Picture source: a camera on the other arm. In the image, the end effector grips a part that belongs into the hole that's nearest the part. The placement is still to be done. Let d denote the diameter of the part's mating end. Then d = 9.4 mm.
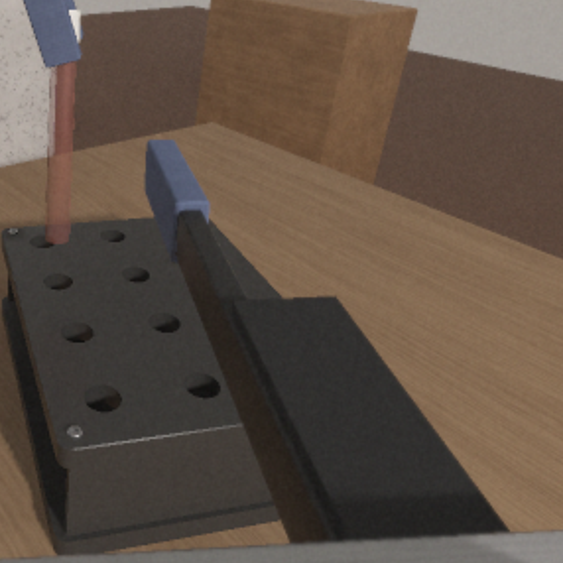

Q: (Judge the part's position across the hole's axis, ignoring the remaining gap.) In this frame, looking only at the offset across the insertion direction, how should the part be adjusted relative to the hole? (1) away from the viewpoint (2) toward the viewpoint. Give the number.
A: 1
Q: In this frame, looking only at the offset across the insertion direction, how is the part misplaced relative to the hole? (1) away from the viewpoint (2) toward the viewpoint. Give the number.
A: 2
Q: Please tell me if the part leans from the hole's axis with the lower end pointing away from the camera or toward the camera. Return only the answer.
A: toward
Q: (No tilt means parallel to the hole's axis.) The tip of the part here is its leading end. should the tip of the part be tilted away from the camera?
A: yes
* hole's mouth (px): (58, 281)
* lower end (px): (57, 240)
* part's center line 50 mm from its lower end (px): (61, 112)
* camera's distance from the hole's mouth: 25.9 cm
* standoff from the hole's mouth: 20.7 mm
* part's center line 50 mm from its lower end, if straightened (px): (61, 118)
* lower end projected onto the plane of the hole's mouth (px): (55, 285)
